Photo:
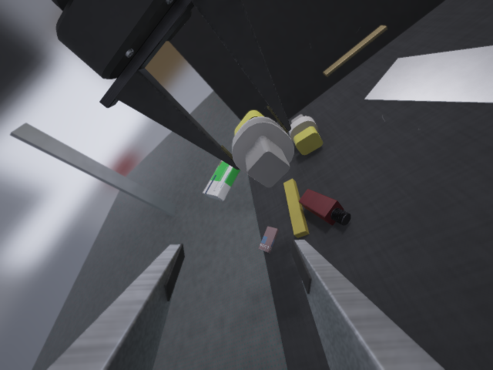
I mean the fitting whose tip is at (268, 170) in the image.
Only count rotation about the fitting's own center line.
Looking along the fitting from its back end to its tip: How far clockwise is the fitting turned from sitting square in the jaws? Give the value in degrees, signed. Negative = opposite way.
11
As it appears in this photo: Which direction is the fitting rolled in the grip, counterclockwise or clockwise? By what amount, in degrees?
Counterclockwise, 11°
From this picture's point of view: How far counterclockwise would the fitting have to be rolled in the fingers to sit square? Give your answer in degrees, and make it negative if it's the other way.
-11
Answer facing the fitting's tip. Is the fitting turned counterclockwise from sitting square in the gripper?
Yes
